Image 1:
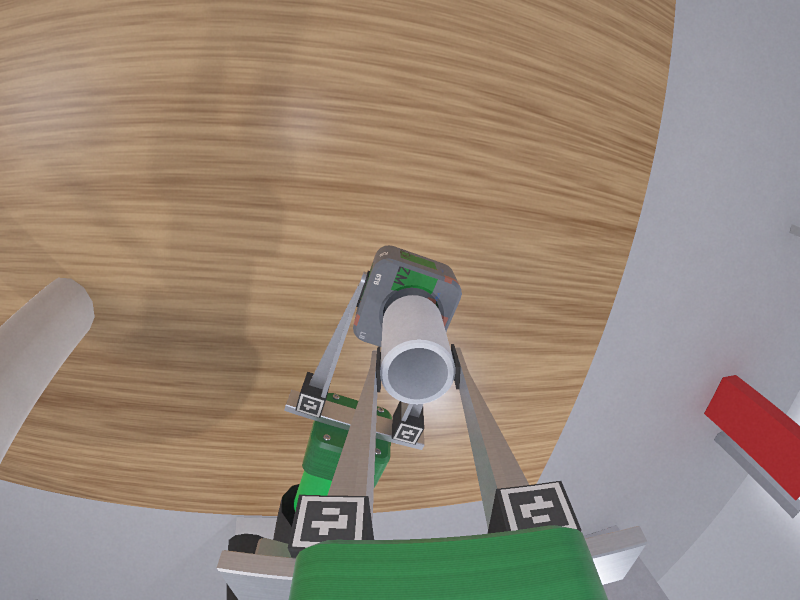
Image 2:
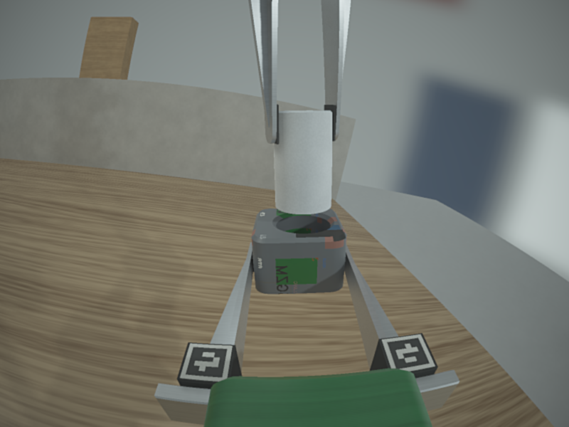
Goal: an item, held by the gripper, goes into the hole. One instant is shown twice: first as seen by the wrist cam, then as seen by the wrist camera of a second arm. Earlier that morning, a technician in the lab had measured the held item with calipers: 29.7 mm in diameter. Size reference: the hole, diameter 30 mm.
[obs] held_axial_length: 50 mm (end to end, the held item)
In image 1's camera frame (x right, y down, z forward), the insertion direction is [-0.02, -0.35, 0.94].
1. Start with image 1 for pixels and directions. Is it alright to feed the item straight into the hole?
Yes. It's lined up and straight, so push it straight in.
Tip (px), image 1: [412, 323]
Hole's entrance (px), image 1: [411, 316]
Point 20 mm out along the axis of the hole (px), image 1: [413, 332]
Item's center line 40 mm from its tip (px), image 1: [416, 362]
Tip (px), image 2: [303, 205]
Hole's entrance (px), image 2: [303, 221]
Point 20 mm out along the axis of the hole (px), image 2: [303, 185]
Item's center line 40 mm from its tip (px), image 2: [302, 129]
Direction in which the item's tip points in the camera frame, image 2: [0.02, 0.94, 0.33]
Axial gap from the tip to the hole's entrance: 9.3 mm
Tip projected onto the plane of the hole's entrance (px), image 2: [303, 221]
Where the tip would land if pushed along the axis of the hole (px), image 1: [411, 315]
